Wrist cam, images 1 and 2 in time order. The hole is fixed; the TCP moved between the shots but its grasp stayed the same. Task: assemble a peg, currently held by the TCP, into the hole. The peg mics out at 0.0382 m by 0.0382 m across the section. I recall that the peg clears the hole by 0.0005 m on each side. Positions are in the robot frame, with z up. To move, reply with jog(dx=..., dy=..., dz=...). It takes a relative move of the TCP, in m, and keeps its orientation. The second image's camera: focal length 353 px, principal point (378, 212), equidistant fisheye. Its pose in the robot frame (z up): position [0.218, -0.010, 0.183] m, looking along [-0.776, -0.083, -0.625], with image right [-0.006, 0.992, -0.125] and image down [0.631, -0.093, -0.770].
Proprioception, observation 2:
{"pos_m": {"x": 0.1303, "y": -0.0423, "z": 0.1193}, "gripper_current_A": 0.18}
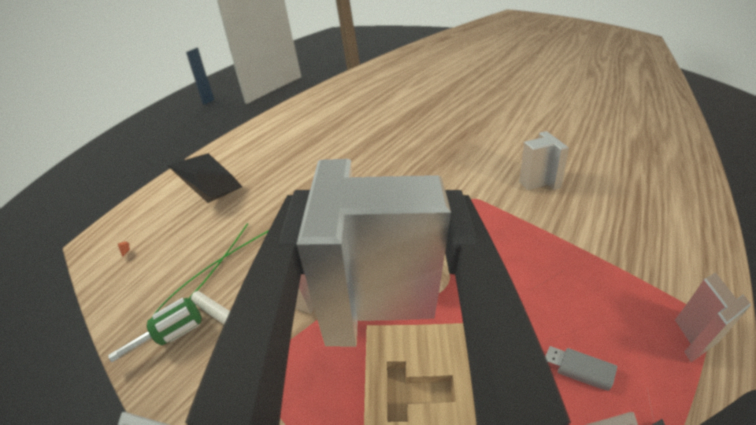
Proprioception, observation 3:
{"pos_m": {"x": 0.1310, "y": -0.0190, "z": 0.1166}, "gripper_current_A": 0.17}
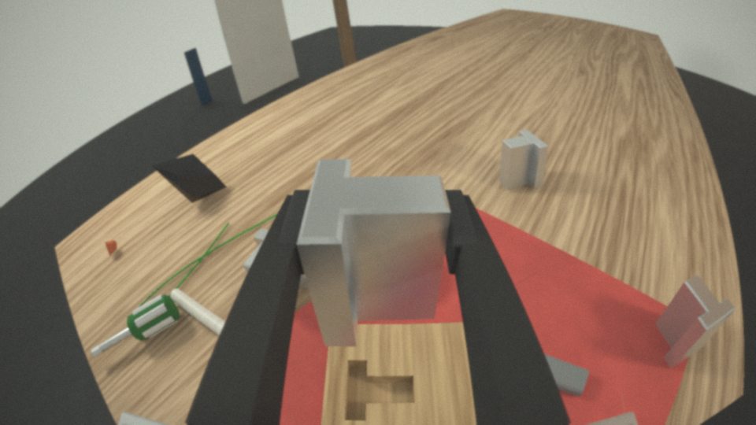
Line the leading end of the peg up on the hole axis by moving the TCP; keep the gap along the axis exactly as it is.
jog(dx=-0.0013, dy=-0.0006, dz=0.0001)

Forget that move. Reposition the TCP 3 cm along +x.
jog(dx=0.0300, dy=0.0000, dz=0.0000)

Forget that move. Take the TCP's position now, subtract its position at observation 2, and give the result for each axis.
{"x": 0.0007, "y": 0.0233, "z": -0.0027}
